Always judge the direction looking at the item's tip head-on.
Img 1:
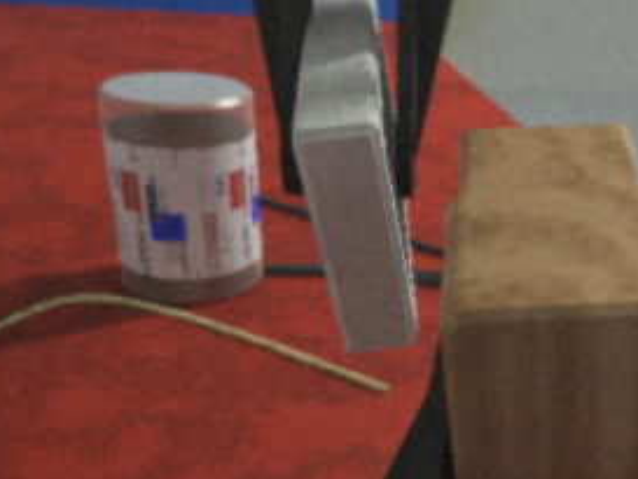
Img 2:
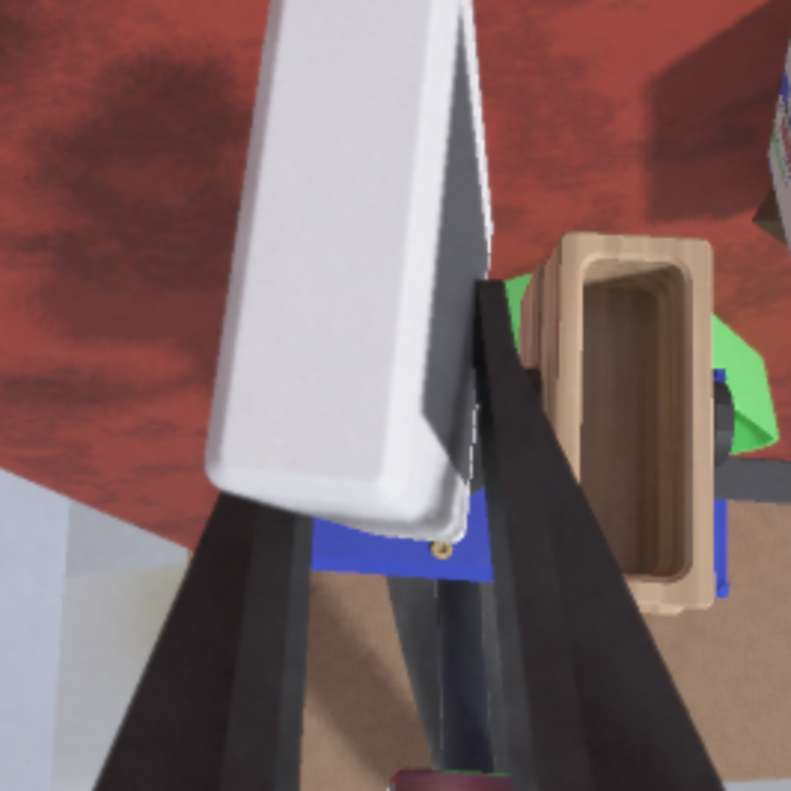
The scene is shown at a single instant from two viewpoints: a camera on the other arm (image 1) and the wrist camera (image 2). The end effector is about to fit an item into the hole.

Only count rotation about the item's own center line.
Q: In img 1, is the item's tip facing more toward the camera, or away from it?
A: toward

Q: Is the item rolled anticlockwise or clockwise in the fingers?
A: anticlockwise
